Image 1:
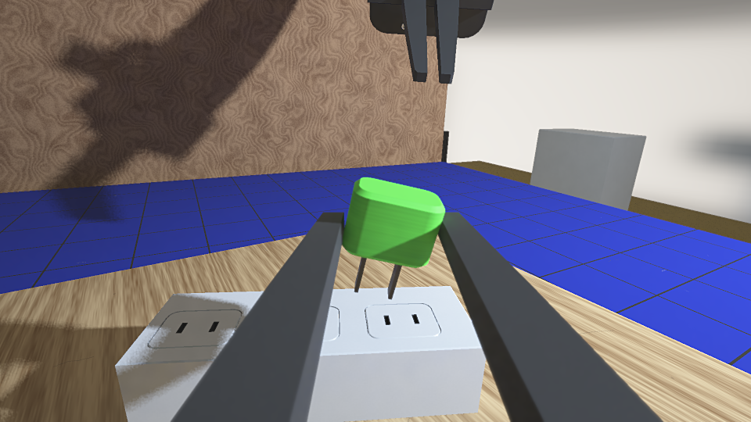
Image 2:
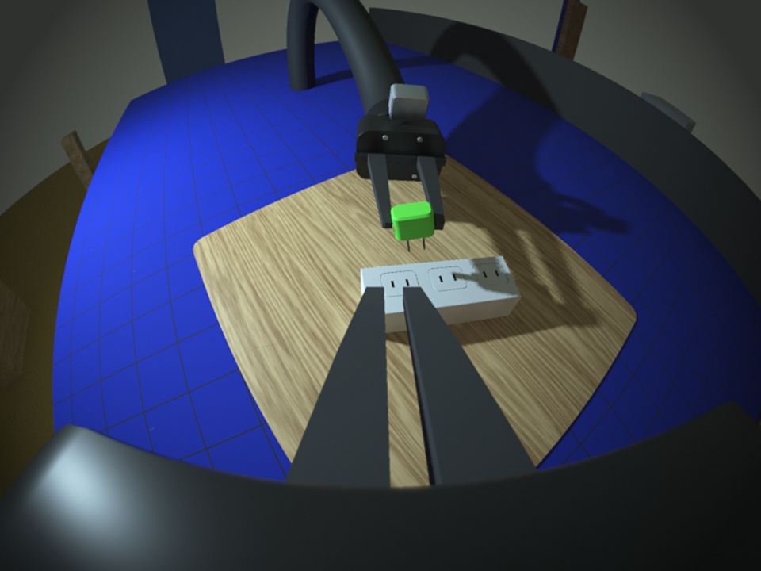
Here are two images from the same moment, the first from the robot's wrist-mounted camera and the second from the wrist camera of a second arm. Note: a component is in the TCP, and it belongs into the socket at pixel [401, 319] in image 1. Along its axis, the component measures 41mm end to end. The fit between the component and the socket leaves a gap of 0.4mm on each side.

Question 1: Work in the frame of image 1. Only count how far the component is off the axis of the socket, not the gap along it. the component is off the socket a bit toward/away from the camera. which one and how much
toward, 19 mm

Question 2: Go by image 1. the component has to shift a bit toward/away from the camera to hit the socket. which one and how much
away, 19 mm

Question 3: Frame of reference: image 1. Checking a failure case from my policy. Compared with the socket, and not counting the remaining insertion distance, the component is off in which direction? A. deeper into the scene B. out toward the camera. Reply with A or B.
B

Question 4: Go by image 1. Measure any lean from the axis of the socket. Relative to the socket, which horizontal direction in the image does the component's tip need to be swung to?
Right

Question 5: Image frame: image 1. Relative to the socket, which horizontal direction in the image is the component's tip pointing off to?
Left

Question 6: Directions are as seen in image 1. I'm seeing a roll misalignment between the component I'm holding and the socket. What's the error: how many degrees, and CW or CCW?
6° CW

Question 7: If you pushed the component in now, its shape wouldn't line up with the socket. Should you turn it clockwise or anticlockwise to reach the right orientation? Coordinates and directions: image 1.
Turn it anticlockwise.

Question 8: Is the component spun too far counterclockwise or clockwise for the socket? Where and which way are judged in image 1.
Clockwise

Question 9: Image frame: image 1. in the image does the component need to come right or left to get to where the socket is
right

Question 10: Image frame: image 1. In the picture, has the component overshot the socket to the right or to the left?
It has overshot to the left.

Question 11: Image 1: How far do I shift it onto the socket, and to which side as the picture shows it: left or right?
12 mm to the right

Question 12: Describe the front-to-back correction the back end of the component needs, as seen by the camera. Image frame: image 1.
Leaning away from the camera

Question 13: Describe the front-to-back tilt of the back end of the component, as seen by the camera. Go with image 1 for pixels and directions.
Leaning toward the camera

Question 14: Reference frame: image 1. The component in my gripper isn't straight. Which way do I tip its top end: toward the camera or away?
Away from the camera.
